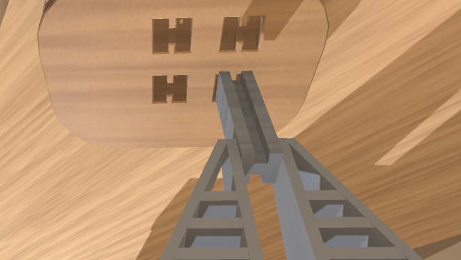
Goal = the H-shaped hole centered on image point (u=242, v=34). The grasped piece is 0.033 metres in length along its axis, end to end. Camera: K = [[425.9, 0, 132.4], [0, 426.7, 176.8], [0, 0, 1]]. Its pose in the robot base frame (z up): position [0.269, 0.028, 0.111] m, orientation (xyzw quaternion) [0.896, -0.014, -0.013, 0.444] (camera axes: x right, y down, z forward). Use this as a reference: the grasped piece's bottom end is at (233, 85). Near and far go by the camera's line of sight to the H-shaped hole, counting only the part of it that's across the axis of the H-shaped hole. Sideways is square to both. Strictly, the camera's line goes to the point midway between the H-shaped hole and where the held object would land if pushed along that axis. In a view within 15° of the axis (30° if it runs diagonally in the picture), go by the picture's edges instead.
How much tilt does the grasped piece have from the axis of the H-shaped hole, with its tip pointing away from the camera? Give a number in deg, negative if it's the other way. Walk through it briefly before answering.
If it were straight, the grasped piece would be seen about 42° from end-on
It's seen about 34° from end-on
Its rear end leans 42 - 34 = 8° closer to the camera, so its tip points farther from the camera
Answer: 8
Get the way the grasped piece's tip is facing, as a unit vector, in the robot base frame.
[-0.01, -0.15, -0.99]
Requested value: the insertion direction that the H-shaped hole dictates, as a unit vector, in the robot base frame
[0.00, 0.00, -1.00]
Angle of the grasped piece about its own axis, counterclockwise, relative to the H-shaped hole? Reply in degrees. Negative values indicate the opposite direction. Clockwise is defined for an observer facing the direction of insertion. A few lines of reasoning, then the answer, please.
Across its tip, its midline runs from (217, 85) to (249, 84)
Matched to the H-shaped hole, that would run from (217, 85) to (249, 84)
So it's rolled about 0°
Answer: 0
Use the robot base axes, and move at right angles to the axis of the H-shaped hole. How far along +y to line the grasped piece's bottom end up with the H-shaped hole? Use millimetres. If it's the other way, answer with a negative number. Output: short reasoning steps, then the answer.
Move right ≈ 4.9 mm, along [0.95, 0.32, 0.00]
Move farther from the camera ≈ -10.4 mm, along [0.32, -0.95, 0.00]
y: 4.9 × 0.32 + -10.4 × -0.95 = 11.4 mm
Answer: 11.4
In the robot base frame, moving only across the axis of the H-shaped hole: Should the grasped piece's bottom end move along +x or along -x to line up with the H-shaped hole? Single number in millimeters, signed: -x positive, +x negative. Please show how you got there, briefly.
Move right ≈ 4.9 mm, along [0.95, 0.32, 0.00]
Move farther from the camera ≈ -10.4 mm, along [0.32, -0.95, 0.00]
x: 4.9 × 0.95 + -10.4 × 0.32 = 1.3 mm
Answer: -1.3
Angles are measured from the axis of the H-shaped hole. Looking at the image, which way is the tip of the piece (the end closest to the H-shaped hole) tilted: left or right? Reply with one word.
left
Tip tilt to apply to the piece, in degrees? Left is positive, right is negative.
-3°
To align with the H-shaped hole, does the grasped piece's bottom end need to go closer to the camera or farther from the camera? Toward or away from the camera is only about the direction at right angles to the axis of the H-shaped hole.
closer
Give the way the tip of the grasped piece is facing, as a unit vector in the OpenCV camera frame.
[0.00, -0.69, 0.72]
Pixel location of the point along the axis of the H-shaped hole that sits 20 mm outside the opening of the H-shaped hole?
(254, 86)
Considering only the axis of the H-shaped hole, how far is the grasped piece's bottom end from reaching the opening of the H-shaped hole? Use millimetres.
6.2 mm
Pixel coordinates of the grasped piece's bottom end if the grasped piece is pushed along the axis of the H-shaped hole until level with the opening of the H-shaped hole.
(230, 70)
